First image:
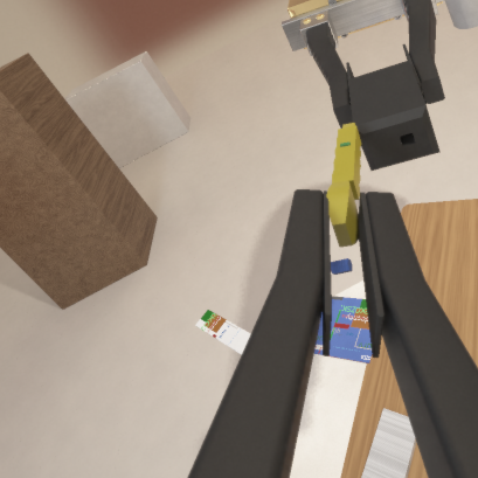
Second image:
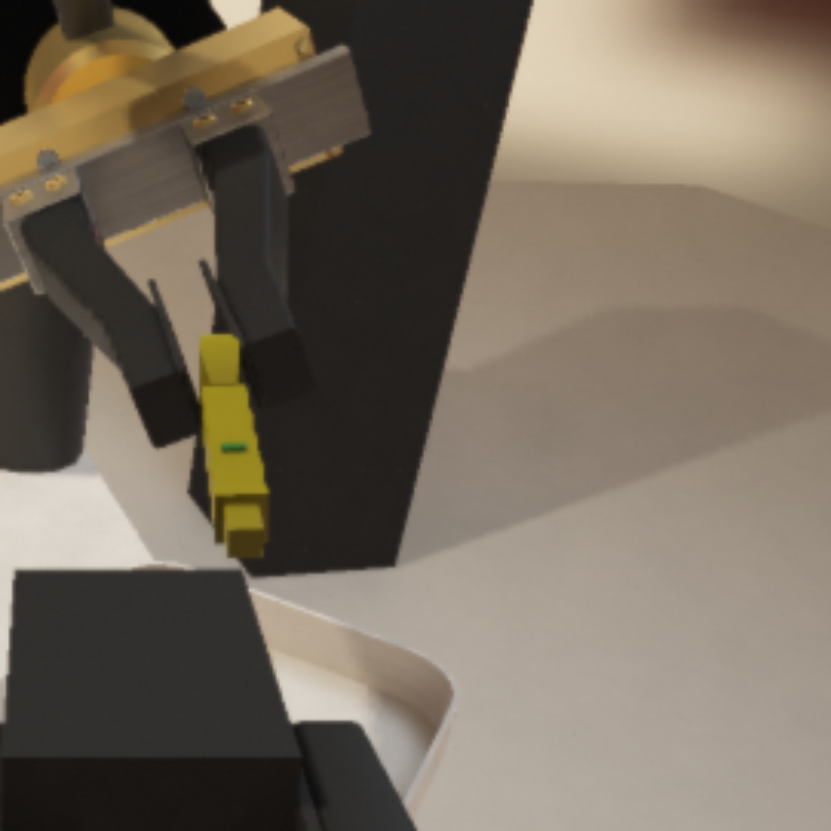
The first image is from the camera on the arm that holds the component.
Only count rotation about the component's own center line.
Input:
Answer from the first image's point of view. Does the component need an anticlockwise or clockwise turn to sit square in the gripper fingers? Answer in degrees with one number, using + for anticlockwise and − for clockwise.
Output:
-18

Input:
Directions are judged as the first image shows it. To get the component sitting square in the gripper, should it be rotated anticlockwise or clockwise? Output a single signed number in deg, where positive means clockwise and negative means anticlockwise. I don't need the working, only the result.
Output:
18

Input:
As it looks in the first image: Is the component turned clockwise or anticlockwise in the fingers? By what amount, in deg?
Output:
18° anticlockwise

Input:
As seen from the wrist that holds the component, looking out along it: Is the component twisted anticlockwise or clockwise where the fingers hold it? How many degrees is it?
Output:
18° anticlockwise
